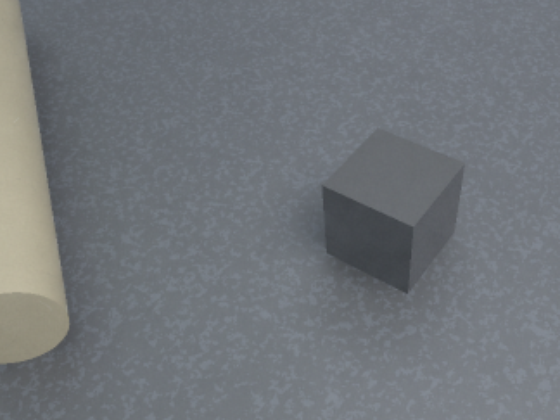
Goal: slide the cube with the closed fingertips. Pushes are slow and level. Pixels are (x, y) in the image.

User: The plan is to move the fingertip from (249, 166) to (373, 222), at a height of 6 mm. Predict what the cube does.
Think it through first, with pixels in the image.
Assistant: In the image, it goes mostly right.
The center of mass is at (392, 210). Projected to the push's height, it's at (391, 230).
The push's line passes through the center of mass.
Pushing right, through the center of mass, slides it with almost no turn.
Answer: It slides along with almost no turn.
